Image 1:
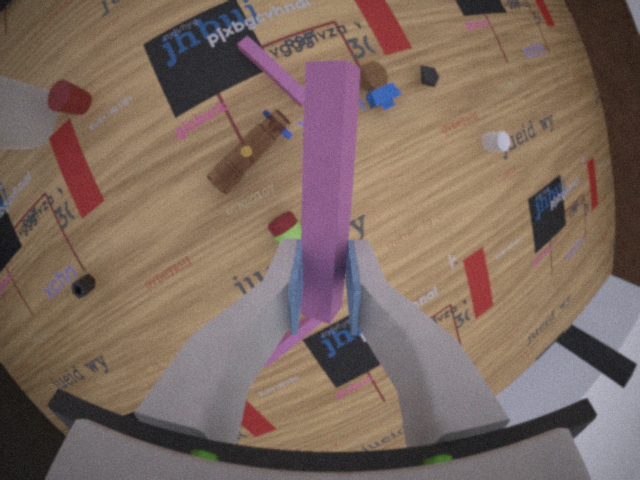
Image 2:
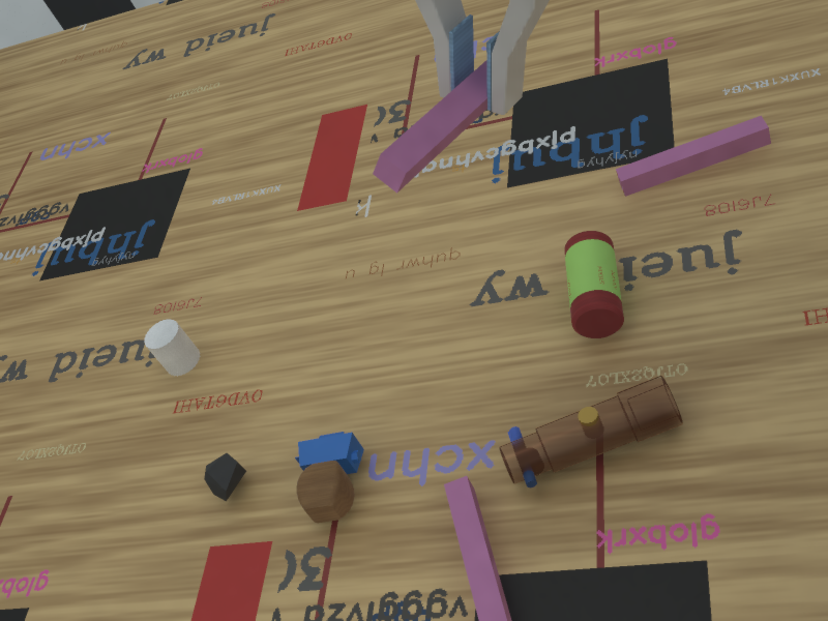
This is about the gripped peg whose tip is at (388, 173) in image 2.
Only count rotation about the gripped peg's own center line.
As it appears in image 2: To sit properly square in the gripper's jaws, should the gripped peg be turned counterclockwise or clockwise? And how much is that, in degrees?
24° counterclockwise
